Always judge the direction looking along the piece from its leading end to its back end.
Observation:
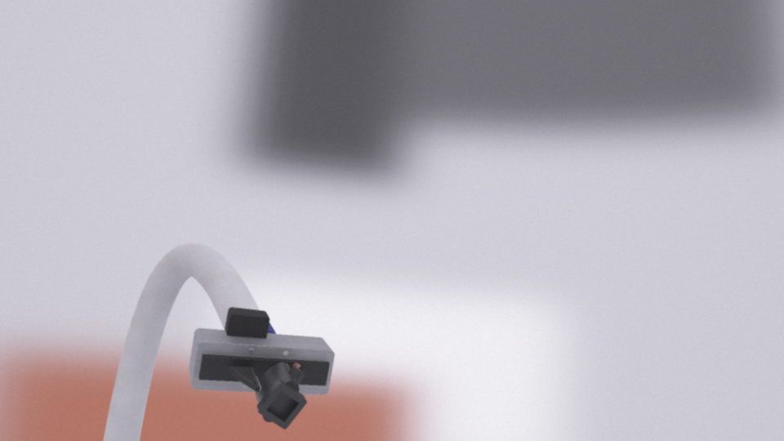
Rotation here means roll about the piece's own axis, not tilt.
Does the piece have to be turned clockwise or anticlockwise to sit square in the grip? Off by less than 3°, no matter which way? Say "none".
anticlockwise
